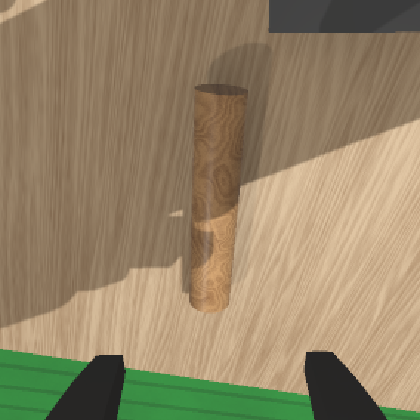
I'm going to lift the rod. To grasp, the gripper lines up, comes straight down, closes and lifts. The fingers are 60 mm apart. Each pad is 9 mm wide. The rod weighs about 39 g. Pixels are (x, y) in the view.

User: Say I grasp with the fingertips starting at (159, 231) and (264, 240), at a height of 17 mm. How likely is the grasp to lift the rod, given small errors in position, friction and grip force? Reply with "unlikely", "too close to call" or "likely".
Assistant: too close to call
